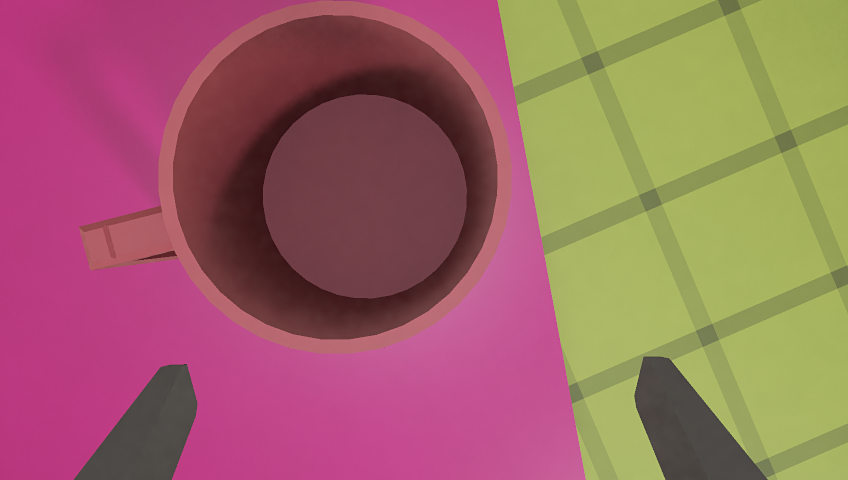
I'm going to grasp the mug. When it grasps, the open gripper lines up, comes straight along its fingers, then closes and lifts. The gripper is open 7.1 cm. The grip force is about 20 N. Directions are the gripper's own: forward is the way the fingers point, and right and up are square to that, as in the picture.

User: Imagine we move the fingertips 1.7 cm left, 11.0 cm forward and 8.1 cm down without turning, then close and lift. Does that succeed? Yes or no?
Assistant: No

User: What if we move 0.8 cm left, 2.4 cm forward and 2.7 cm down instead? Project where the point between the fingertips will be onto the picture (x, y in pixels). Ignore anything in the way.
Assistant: [381, 394]

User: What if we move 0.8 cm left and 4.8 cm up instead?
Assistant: [346, 86]
